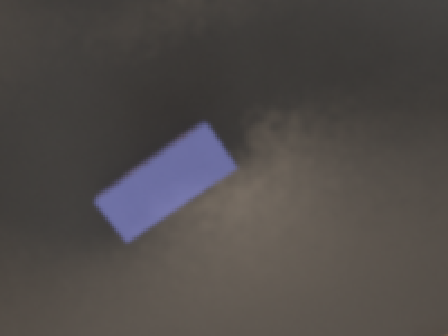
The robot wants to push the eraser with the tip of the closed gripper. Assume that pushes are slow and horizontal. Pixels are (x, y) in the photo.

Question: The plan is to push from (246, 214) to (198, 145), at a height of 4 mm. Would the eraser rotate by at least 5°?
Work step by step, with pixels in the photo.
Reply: In the photo, it goes mostly up.
The center of mass is at (165, 181).
The push's line passes right of the center of mass.
Pushing up, right of the center of mass, turns it counterclockwise.
Answer: Yes.
